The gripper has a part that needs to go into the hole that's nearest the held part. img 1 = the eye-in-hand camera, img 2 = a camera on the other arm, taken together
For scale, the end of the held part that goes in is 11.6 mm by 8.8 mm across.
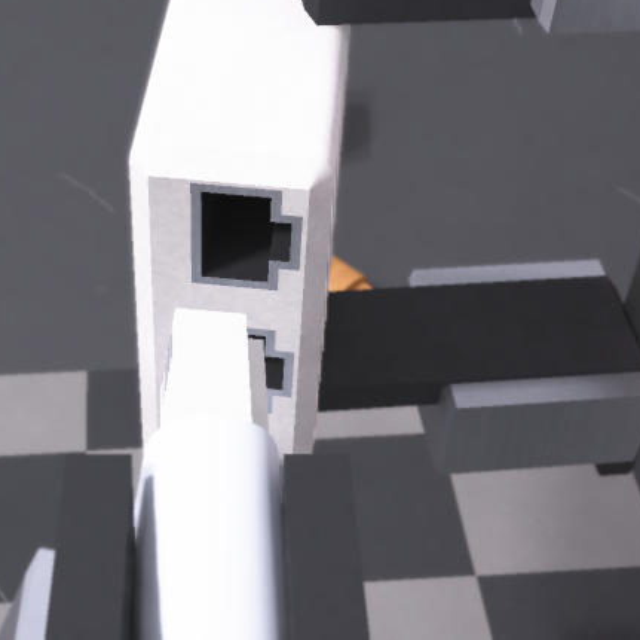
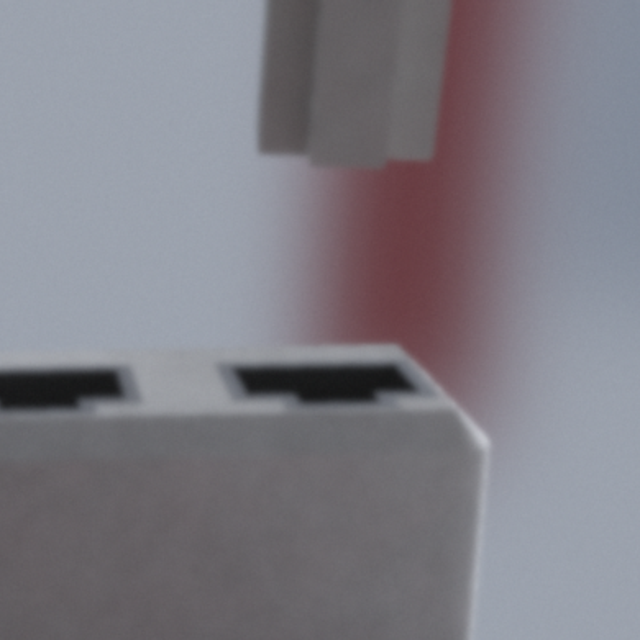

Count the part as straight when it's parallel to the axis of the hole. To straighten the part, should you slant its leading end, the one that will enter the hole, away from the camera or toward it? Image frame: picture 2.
toward
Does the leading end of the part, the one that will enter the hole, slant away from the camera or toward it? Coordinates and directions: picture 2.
away
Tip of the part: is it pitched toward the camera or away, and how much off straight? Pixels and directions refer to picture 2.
Away, 8°
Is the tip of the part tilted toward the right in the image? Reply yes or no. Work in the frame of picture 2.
no
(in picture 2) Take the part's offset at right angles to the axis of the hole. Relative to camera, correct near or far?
Near
